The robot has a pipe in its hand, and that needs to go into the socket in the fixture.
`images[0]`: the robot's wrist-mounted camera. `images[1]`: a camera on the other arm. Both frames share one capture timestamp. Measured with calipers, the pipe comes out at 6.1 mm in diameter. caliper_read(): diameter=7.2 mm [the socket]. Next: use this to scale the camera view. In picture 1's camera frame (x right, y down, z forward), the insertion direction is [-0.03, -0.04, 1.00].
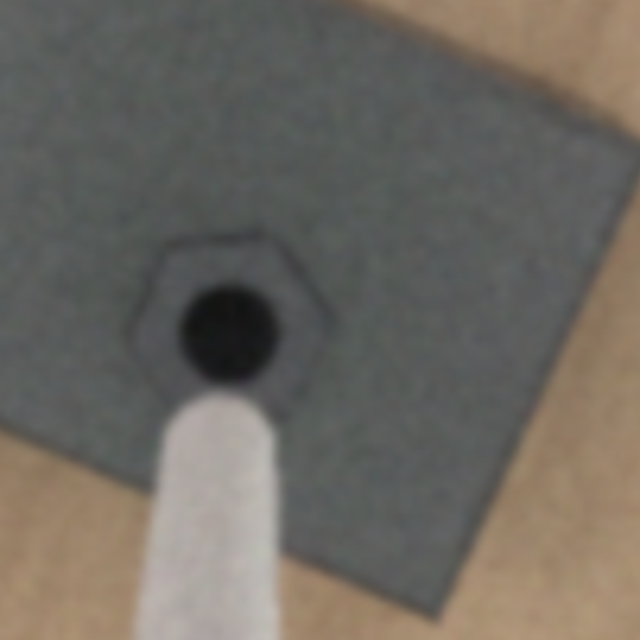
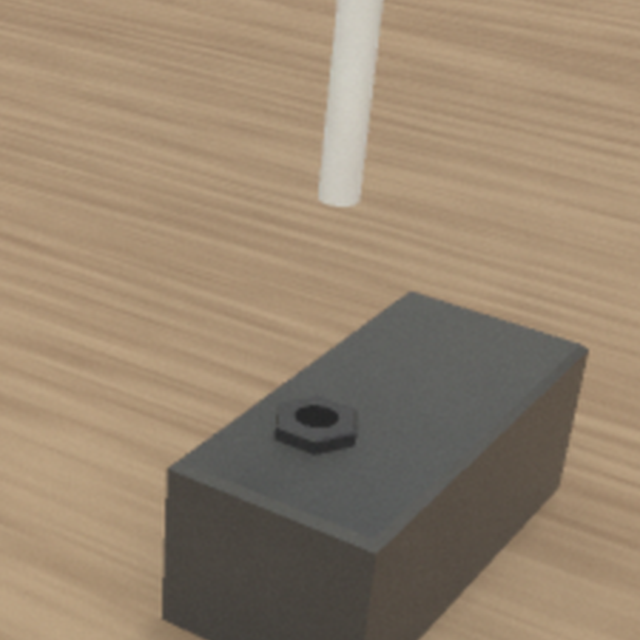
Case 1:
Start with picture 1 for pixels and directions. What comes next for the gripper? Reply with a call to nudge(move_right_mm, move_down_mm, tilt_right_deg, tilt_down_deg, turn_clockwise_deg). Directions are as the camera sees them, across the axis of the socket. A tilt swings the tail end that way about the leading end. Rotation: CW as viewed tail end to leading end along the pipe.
nudge(0.4, -0.1, 0, 0, 0)
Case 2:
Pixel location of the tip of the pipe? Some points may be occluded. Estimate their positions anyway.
x=218, y=451
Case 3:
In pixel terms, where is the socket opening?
x=229, y=333
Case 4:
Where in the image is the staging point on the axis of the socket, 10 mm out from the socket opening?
x=228, y=361
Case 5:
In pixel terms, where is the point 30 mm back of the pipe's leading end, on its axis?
x=209, y=589
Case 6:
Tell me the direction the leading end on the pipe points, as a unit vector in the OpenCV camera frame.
[-0.03, -0.03, 1.00]
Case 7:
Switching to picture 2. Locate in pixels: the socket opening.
x=316, y=416
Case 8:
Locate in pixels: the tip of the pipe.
x=338, y=198
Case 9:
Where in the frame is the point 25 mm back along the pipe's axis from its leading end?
x=357, y=25
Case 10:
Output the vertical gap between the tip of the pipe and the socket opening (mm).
36.9 mm
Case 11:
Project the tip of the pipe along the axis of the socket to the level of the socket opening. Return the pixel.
x=316, y=415
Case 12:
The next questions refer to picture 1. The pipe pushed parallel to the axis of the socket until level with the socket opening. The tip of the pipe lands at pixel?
x=223, y=334
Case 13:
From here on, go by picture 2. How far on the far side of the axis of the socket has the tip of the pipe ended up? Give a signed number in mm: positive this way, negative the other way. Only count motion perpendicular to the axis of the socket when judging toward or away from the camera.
0.4
